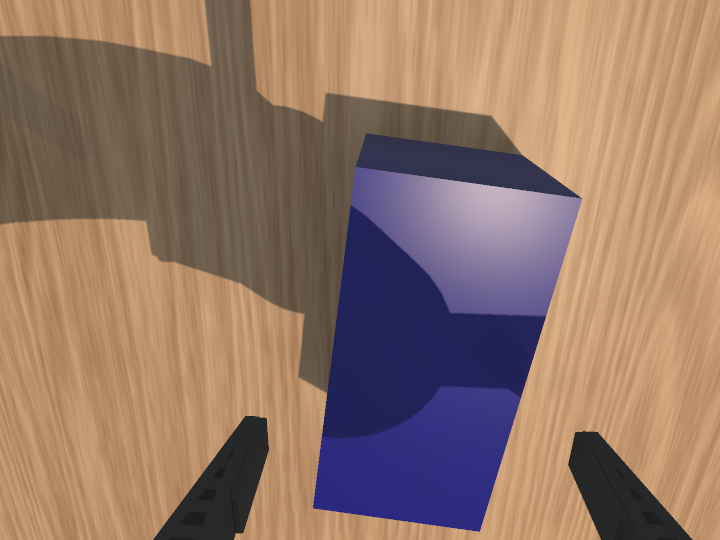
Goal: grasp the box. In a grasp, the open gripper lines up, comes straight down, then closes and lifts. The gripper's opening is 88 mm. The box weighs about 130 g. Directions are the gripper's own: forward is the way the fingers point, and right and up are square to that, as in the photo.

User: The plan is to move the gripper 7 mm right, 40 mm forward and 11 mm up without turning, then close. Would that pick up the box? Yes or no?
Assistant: Yes

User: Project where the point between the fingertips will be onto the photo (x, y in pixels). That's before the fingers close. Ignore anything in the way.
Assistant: (432, 338)

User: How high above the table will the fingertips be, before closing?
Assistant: 44 mm

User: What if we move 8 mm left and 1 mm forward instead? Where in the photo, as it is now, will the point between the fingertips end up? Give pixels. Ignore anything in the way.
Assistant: (390, 437)

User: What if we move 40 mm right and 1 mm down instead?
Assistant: (557, 450)

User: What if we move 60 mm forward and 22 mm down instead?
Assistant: (407, 382)

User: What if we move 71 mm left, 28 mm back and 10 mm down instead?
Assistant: (139, 537)
